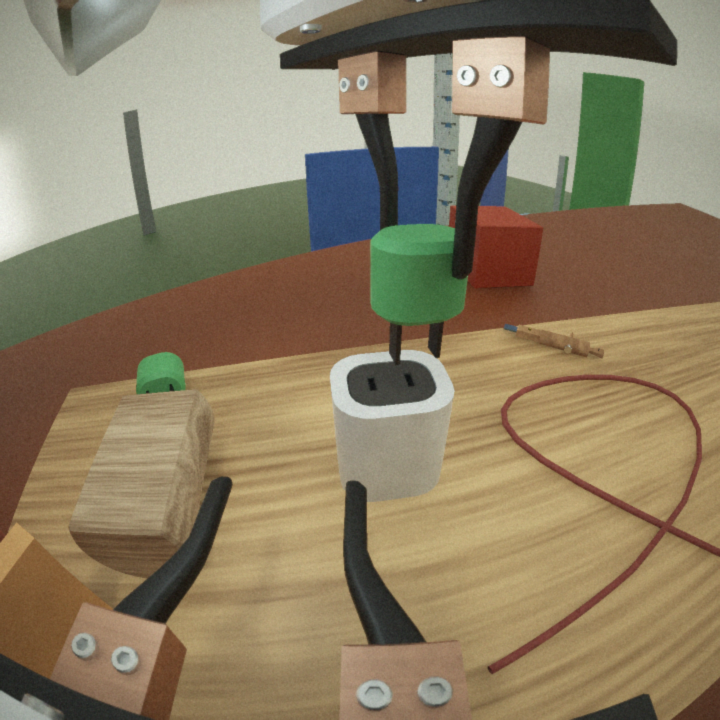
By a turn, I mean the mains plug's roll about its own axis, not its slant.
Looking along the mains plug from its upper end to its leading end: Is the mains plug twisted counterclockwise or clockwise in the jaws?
clockwise
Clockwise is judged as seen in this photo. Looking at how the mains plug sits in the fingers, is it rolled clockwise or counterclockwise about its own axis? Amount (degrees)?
clockwise, 23.2°
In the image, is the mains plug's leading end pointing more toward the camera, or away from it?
away
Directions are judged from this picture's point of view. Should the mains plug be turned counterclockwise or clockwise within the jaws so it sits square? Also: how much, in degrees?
counterclockwise, 23.2°
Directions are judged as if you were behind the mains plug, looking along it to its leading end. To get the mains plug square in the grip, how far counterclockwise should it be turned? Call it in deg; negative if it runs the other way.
23.2
